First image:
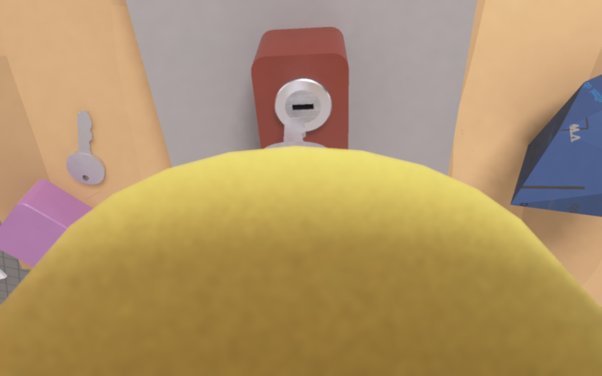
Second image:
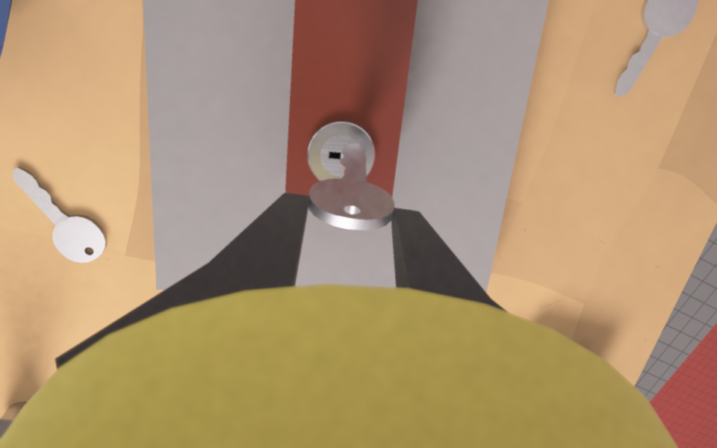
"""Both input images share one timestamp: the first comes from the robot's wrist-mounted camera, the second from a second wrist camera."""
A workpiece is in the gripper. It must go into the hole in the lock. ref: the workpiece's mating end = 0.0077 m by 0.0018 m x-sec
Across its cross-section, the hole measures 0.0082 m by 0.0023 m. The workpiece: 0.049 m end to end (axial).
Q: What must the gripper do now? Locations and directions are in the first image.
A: Swing the workpiece's back end 9 deg away from the camera, pivoting on its tip. Twist it 3 deg counterclockwise, as seen from its back end. Move the workpiece 2.7 mm right and 4.2 mm toward the camera. Then push it straight in.
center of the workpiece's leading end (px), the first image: (295, 119)
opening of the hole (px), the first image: (302, 106)
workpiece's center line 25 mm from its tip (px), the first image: (295, 143)
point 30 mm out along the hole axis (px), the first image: (300, 146)
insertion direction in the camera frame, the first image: [0.03, -0.59, 0.81]
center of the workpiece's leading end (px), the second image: (352, 147)
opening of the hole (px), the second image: (341, 156)
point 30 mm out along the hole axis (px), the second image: (345, 182)
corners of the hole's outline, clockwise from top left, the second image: (329, 151), (354, 153), (353, 160), (328, 158)
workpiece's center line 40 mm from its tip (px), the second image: (351, 206)
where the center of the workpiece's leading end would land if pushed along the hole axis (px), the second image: (352, 145)
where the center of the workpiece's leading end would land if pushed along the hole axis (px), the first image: (295, 116)
